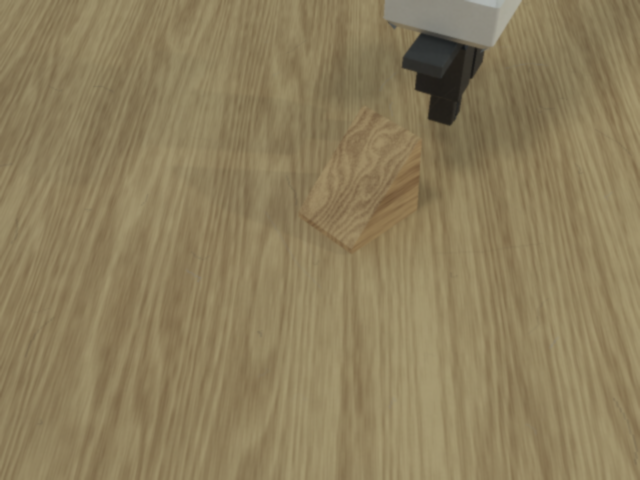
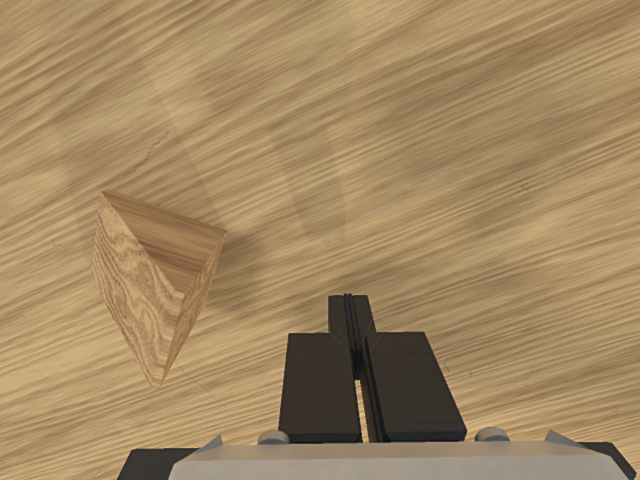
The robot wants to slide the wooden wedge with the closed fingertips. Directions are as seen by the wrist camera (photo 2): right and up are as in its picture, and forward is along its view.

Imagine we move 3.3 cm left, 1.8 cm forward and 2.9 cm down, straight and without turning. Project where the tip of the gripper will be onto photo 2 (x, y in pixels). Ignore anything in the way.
[259, 372]

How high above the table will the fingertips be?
0.8 cm

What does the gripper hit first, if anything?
Nothing

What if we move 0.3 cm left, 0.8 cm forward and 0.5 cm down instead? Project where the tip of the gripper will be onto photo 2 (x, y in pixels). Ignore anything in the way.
[337, 316]

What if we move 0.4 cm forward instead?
[346, 304]

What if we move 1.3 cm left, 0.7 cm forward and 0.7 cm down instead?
[308, 321]

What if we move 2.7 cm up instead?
[347, 226]
